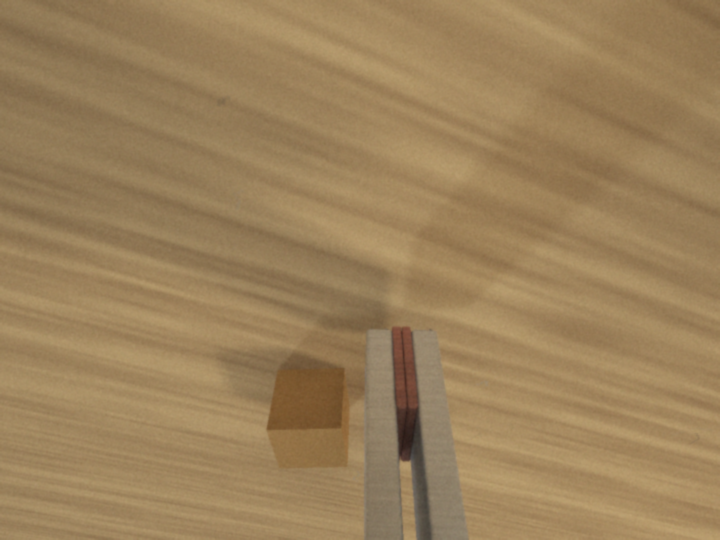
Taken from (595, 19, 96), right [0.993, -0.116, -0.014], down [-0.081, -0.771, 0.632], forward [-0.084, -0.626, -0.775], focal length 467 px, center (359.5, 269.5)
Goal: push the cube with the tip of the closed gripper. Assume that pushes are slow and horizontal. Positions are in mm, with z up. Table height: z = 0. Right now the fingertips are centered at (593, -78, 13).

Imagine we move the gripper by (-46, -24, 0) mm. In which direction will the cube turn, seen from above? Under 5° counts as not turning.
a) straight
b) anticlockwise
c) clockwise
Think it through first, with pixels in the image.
The push goes from (398, 355) to (254, 415).
In the image, it goes mostly left.
The center of mass is at (312, 417). Projected to the push's height, it's at (311, 424).
The push's line passes above the center of mass.
Pushing left, above the center of mass, turns it counterclockwise.
Answer: b
